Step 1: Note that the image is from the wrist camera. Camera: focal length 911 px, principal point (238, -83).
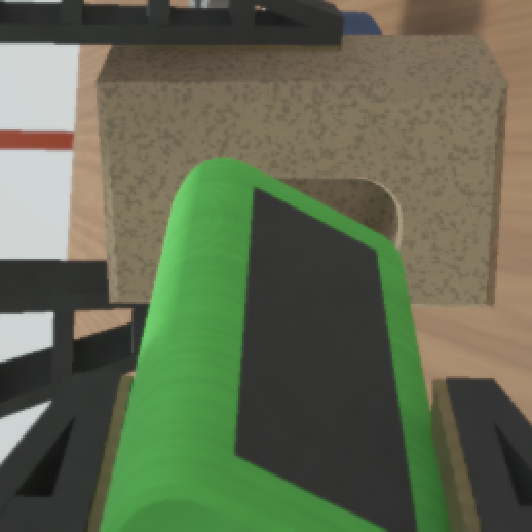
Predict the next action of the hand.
Turn the held drive 30 degrees counterclockwise, as seen from its rear end. Move the held drive 11.9 mm away from the camera. Then slide it straight in.
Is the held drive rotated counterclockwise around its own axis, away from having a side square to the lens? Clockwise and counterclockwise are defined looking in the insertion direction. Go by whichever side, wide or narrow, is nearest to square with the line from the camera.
no
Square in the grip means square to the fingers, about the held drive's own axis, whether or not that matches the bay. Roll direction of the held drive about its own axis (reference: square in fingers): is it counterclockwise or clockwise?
clockwise
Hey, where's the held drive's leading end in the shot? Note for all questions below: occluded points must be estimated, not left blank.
(288, 236)
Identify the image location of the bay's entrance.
(287, 227)
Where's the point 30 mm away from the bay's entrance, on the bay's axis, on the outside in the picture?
(289, 365)
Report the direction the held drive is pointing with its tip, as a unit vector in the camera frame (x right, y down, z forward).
[0.06, -0.26, 0.96]
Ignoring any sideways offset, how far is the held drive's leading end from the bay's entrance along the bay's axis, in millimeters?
19.9 mm
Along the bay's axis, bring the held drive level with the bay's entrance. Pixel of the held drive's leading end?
(286, 159)
